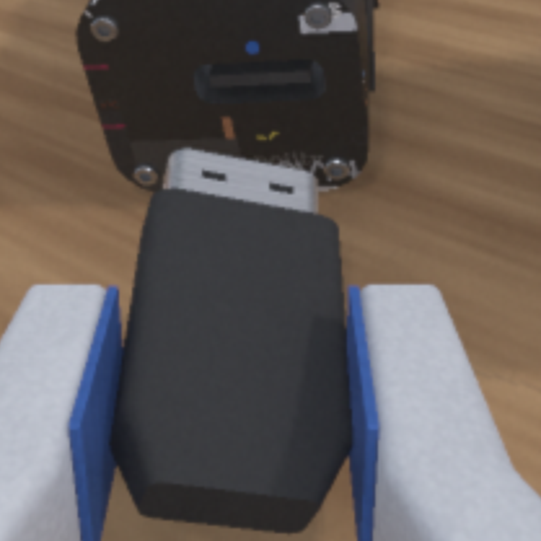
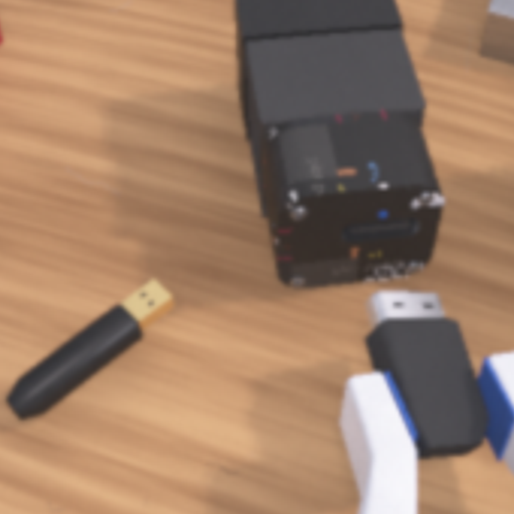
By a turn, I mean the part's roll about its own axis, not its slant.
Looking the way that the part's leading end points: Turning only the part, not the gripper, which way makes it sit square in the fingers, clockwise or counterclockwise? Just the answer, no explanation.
Counterclockwise

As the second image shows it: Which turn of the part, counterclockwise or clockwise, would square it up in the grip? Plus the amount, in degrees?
Counterclockwise, 16°

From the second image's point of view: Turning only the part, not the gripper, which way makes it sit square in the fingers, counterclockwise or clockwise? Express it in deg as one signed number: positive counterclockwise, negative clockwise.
16
